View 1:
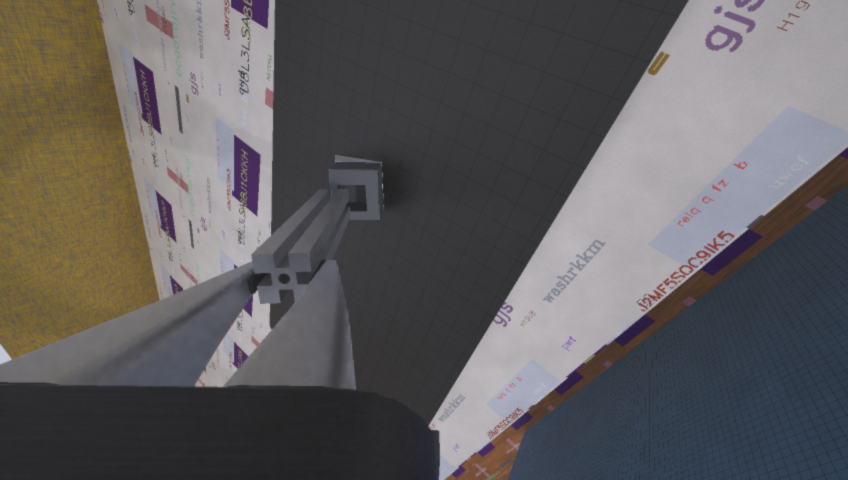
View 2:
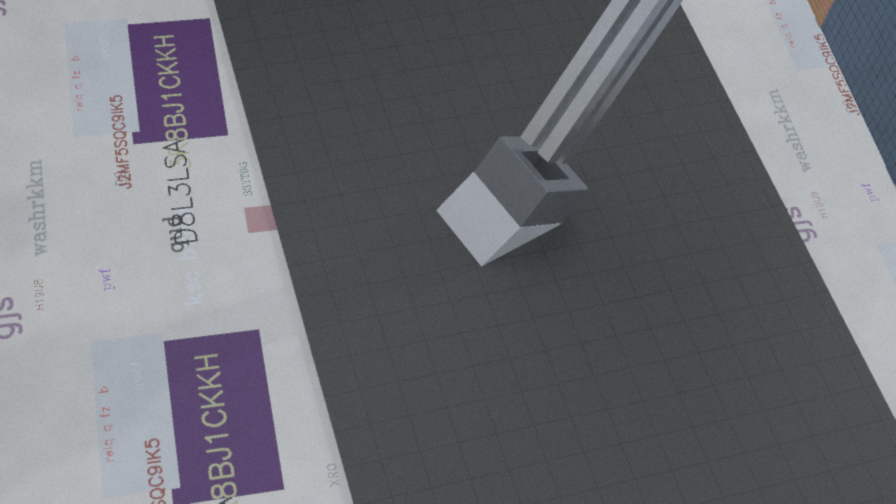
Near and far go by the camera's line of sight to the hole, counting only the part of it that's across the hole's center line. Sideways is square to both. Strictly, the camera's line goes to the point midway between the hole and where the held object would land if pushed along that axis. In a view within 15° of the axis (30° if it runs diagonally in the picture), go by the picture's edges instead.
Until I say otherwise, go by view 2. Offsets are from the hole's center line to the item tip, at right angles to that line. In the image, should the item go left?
No
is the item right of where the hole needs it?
no
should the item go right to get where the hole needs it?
yes
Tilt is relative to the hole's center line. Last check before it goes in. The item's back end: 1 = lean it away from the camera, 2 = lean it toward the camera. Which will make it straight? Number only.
2
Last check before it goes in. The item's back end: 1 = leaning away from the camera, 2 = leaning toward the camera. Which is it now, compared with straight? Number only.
1
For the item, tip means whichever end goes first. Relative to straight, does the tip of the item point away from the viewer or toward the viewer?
toward
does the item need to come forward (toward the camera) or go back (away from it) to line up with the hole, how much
back, 9.2 mm
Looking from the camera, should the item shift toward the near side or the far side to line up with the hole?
Far side
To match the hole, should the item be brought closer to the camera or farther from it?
Farther
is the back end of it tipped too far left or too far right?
left
